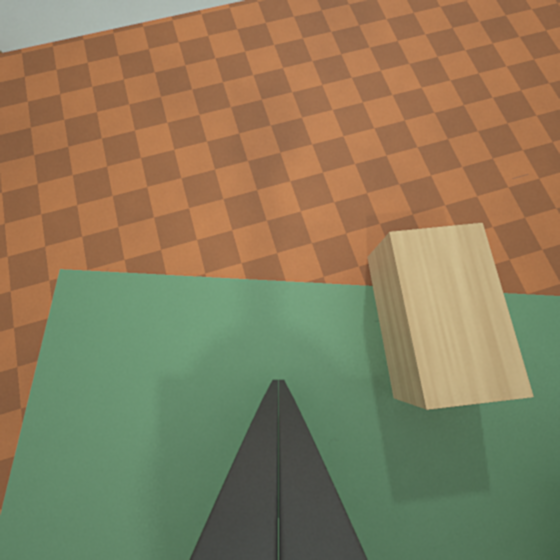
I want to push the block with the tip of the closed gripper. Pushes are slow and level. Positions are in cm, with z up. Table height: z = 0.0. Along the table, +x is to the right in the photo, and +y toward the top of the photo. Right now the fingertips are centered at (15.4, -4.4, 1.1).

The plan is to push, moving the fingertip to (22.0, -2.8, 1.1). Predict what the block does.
It slides, and turns counterclockwise by about 25° (seen from above).

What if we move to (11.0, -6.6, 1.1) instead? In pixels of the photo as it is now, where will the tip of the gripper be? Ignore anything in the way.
(177, 439)

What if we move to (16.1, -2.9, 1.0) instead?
(294, 350)

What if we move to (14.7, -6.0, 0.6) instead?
(264, 420)
